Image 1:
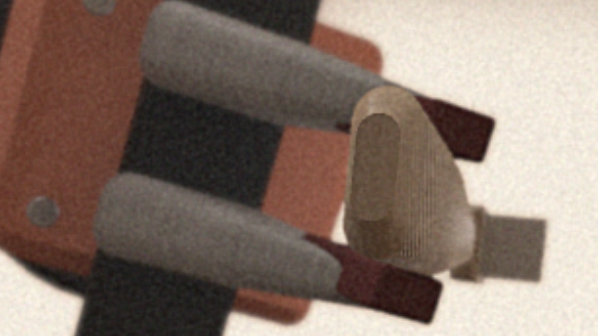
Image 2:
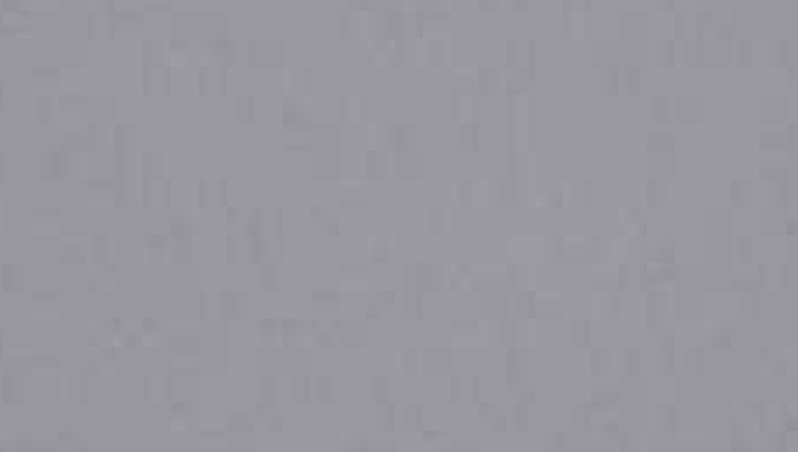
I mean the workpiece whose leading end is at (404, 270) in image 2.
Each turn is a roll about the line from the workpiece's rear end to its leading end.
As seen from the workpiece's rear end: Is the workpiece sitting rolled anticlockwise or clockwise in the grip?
Clockwise
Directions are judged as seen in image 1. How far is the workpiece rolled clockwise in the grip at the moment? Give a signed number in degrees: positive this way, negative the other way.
-12
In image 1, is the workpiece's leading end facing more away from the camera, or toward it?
Toward
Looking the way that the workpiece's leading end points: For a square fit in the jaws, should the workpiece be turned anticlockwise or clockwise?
Anticlockwise
